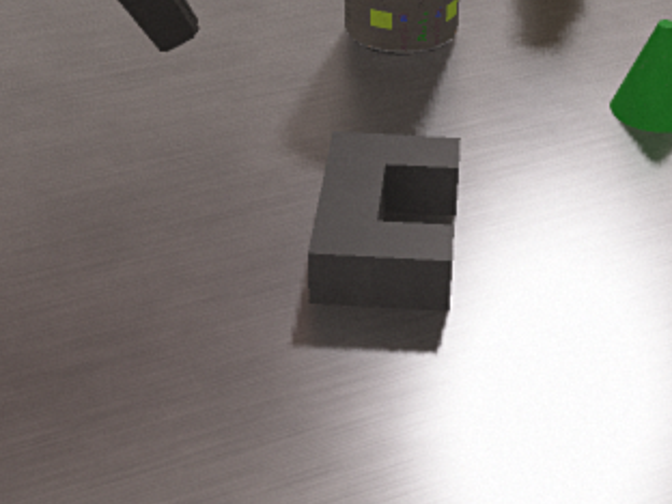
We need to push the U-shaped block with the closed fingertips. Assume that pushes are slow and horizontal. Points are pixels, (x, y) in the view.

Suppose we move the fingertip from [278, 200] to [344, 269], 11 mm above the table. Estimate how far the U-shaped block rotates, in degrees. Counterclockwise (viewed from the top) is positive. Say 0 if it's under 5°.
17
